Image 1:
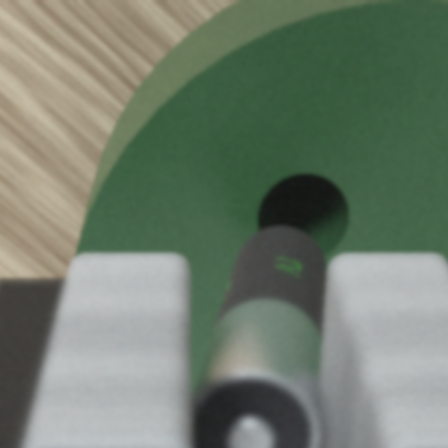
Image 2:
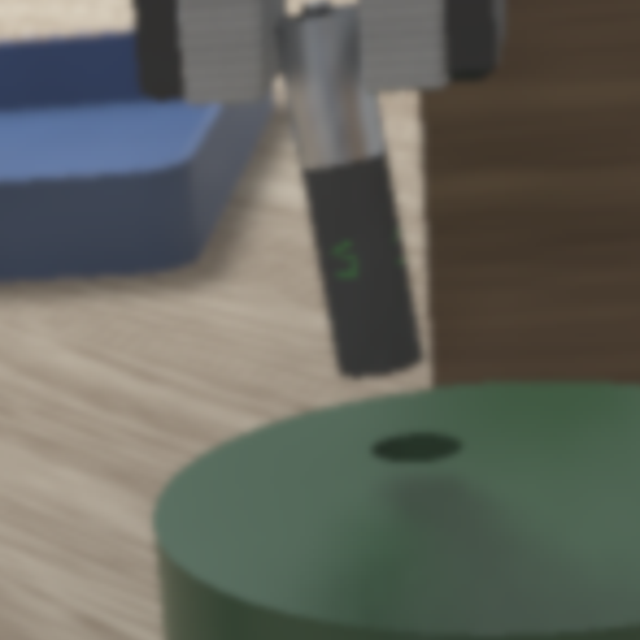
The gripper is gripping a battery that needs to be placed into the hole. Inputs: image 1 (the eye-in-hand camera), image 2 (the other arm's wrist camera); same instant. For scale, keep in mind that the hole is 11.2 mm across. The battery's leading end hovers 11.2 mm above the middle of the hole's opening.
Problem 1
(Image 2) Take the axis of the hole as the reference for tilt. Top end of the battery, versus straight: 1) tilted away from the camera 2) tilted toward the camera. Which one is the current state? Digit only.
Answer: 1

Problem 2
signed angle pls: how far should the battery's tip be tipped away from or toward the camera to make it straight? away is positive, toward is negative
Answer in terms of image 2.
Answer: +5°

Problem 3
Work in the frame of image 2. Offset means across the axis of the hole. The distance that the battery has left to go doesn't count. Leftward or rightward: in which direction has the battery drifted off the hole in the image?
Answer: Leftward

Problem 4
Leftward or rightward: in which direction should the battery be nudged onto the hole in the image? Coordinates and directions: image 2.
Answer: Rightward

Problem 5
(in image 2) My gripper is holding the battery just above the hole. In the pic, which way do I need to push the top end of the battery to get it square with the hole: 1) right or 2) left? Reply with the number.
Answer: 1

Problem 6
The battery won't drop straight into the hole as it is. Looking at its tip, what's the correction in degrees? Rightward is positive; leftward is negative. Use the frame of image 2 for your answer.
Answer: -7°

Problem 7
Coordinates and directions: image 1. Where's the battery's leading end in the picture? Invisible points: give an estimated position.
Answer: (280, 270)

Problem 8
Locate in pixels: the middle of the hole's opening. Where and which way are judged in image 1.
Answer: (303, 218)

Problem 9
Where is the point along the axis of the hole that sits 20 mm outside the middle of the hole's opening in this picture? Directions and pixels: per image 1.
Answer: (321, 281)

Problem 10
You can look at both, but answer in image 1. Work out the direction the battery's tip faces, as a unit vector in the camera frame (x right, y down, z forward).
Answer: [0.13, -0.44, 0.89]

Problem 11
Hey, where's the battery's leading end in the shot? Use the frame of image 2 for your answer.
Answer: (381, 368)

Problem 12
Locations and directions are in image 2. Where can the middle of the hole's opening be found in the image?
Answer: (416, 447)

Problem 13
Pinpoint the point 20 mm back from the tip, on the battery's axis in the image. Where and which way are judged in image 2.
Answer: (352, 209)

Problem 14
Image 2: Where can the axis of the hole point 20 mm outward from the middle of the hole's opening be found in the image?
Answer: (409, 293)

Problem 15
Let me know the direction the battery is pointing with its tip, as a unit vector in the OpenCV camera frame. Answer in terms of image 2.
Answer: [0.22, 0.95, 0.23]

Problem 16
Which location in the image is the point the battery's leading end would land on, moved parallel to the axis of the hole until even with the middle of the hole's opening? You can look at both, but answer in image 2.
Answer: (385, 454)

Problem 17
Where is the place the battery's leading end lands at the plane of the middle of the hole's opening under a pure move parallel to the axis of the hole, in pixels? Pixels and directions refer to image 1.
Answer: (273, 236)

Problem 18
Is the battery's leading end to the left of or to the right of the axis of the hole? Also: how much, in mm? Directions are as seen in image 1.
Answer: 4.0 mm left

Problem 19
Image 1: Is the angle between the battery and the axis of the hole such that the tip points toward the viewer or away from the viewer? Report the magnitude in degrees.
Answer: 7° away
